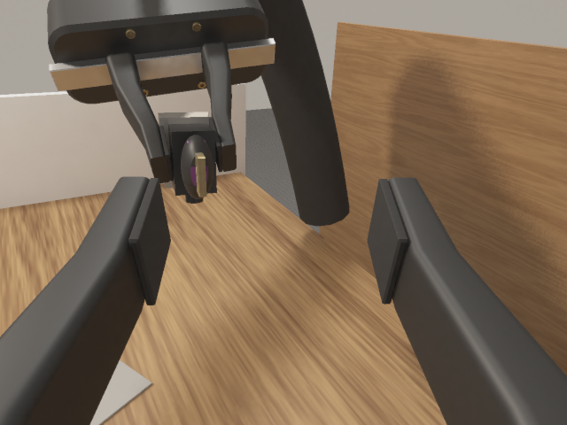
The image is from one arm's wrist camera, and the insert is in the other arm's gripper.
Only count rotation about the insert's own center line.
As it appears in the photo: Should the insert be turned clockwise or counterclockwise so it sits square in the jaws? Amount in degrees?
Counterclockwise, 8°
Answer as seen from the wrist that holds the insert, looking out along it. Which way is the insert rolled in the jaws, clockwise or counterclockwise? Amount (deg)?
Counterclockwise, 8°
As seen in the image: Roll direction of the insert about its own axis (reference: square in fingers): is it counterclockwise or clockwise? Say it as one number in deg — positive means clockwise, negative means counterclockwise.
+8
